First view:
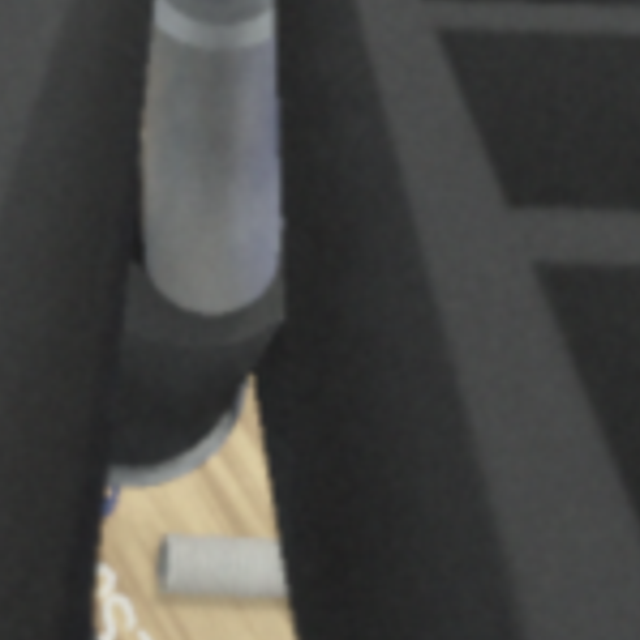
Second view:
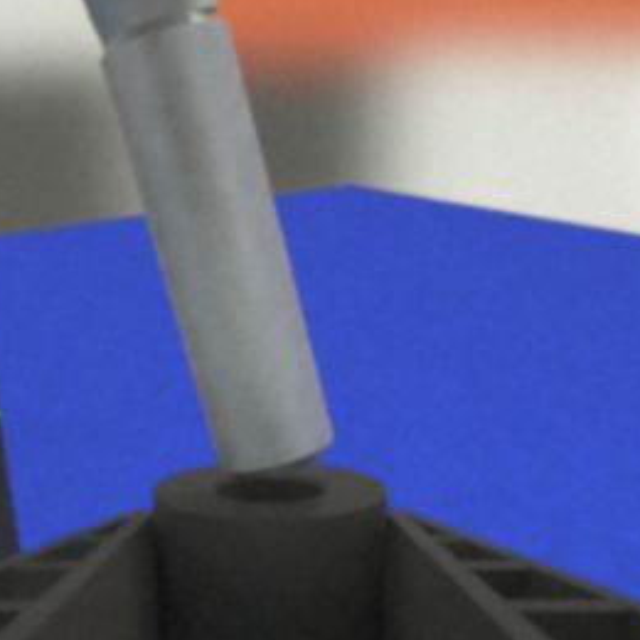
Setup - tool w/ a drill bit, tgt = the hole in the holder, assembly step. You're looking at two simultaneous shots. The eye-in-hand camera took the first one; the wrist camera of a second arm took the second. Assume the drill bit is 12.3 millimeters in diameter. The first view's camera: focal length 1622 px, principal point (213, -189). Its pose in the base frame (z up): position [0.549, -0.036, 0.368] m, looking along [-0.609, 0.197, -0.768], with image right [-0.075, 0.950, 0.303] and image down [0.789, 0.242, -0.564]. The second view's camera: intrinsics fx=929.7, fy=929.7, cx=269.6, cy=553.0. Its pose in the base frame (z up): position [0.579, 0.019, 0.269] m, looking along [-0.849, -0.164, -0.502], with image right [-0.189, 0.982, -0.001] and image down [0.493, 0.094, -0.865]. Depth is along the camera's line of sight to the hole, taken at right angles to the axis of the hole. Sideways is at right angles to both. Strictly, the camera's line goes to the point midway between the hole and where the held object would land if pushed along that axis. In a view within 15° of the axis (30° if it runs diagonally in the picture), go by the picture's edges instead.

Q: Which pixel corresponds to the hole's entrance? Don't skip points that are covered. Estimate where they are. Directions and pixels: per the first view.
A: (177, 221)

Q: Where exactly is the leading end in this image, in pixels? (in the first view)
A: (211, 259)

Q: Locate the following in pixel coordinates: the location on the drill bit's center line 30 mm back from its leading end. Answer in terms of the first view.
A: (218, 68)

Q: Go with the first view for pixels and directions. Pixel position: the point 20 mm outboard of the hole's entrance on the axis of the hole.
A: (235, 98)

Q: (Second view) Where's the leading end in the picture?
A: (279, 462)

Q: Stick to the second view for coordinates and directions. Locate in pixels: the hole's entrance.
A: (270, 486)

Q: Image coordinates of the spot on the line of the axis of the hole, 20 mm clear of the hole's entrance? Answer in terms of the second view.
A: (270, 306)

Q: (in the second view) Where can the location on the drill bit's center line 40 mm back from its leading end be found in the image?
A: (166, 54)

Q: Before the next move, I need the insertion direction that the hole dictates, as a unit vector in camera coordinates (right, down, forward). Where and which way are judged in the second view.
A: [0.00, 0.95, 0.32]

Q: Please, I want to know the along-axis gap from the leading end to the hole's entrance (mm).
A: 4.4 mm

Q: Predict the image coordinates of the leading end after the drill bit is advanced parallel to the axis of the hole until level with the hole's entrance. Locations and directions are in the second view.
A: (279, 502)

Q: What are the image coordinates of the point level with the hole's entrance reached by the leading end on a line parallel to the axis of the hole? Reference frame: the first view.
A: (198, 283)

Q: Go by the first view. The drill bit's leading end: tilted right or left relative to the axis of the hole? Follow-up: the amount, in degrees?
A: right, 12.6 deg

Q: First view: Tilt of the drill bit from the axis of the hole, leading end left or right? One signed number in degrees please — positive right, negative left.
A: 12.6

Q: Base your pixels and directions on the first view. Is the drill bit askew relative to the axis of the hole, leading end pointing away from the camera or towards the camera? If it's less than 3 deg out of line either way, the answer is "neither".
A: away

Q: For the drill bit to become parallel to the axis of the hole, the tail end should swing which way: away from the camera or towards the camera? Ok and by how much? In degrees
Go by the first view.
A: away, 8.8 deg

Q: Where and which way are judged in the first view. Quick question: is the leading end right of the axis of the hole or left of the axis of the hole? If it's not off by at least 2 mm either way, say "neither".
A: right

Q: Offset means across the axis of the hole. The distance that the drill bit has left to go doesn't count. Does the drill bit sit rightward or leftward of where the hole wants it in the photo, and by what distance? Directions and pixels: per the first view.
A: Rightward, 4.4 mm

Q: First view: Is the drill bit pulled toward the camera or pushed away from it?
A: pulled

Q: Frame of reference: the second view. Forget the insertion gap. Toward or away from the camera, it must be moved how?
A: Away from the camera

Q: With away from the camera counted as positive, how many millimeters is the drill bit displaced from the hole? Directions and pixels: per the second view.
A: -6.9 mm

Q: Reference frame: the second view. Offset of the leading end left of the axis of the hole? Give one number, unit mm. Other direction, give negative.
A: -1.0

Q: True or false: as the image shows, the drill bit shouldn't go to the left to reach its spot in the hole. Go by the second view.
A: False
